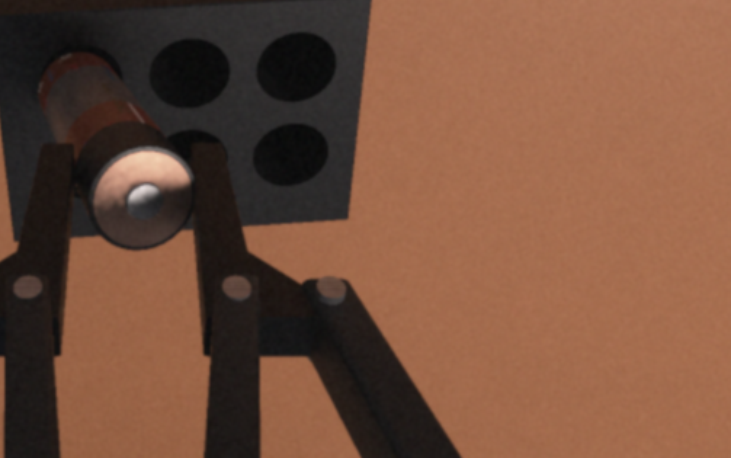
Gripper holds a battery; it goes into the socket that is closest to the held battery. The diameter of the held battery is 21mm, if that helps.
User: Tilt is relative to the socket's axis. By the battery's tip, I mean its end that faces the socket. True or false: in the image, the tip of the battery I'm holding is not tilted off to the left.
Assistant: False

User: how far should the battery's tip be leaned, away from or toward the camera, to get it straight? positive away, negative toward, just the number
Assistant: -14.6°

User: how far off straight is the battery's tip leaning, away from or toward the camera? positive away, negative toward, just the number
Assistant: +14.6°

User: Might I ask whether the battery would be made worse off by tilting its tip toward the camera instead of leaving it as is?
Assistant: No

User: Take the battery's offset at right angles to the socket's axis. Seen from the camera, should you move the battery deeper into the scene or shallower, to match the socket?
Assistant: Shallower

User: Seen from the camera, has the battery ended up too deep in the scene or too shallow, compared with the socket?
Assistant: Too deep

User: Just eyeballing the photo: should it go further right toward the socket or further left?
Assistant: It should go further right.
